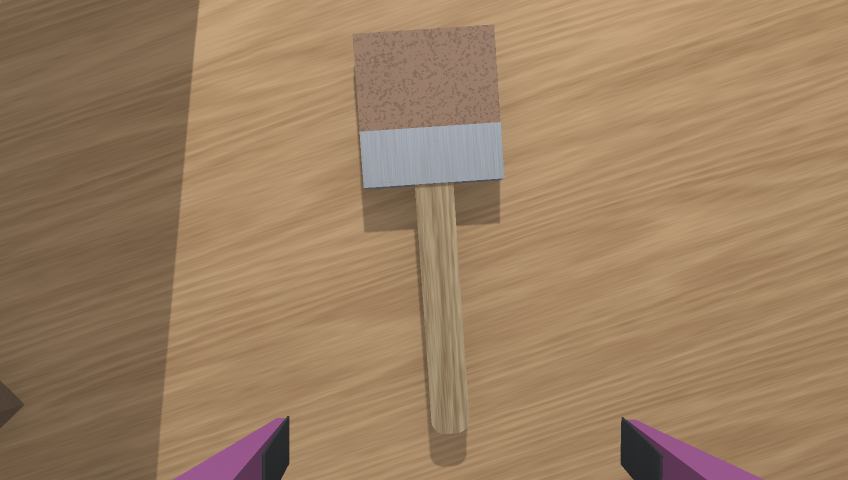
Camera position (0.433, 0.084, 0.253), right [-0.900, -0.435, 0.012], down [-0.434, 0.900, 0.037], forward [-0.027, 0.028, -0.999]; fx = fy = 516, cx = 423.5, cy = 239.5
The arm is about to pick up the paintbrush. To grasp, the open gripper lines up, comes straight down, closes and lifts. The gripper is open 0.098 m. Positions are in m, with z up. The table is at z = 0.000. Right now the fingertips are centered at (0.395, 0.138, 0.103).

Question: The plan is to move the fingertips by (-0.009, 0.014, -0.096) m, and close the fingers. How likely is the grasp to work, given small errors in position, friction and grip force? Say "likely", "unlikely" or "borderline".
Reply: likely

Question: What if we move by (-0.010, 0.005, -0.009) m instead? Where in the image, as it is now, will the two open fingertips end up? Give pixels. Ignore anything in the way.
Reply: (317, 455) and (630, 456)

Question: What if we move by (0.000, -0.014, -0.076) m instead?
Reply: (346, 338) and (566, 339)
